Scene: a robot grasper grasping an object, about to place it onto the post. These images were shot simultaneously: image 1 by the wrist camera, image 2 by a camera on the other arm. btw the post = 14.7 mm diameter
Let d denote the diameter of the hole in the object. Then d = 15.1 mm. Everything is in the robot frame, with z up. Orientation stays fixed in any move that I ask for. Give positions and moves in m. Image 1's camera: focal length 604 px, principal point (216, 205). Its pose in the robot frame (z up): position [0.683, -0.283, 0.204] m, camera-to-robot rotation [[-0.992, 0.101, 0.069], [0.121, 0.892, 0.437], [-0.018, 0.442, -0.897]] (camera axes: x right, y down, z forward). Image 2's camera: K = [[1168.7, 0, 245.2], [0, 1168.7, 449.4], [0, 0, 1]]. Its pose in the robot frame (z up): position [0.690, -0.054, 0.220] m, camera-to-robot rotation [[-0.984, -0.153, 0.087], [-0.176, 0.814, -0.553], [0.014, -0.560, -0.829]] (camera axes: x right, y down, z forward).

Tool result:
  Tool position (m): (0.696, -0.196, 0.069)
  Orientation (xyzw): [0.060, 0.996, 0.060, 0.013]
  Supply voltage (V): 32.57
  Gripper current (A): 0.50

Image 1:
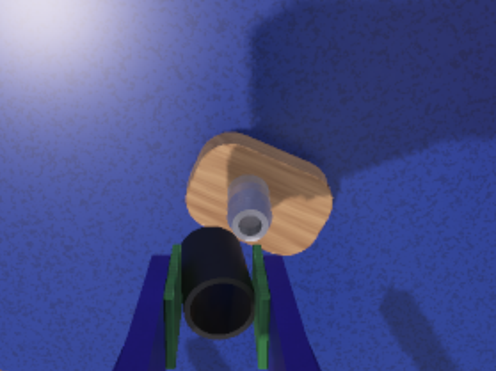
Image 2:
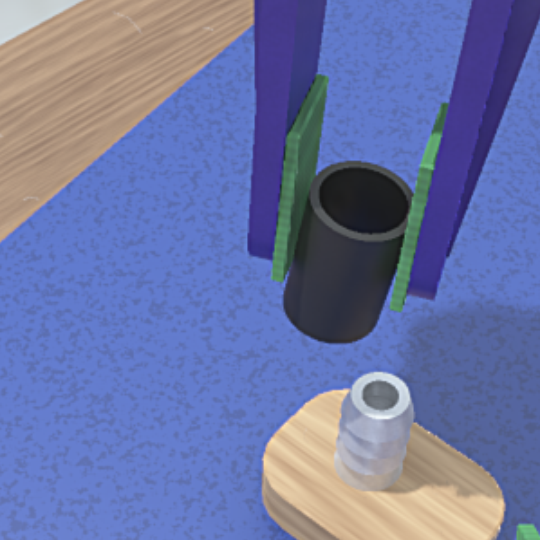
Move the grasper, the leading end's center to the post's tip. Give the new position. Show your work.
Now at (0.696, -0.196, 0.069)
Move by (-0.012, 0.003, -0.020)
x: 0.696 - 0.012 = 0.684
y: -0.196 + 0.003 = -0.193
z: 0.069 - 0.020 = 0.049
=> (0.684, -0.193, 0.049)
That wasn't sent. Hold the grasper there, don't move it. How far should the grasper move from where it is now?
(0.000, 0.000, 0.000)
